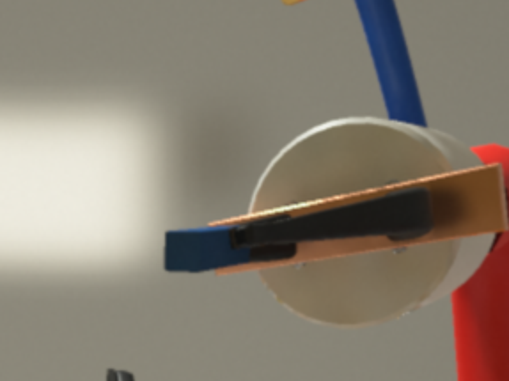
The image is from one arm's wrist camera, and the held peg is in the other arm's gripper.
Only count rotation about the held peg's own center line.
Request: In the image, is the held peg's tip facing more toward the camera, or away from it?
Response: Toward
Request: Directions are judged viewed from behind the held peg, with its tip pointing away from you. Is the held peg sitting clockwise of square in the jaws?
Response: No
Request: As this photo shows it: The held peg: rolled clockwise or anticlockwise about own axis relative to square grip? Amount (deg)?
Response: 11° clockwise
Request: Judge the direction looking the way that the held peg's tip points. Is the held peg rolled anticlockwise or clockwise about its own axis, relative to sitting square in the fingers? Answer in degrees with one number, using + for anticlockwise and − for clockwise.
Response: 11
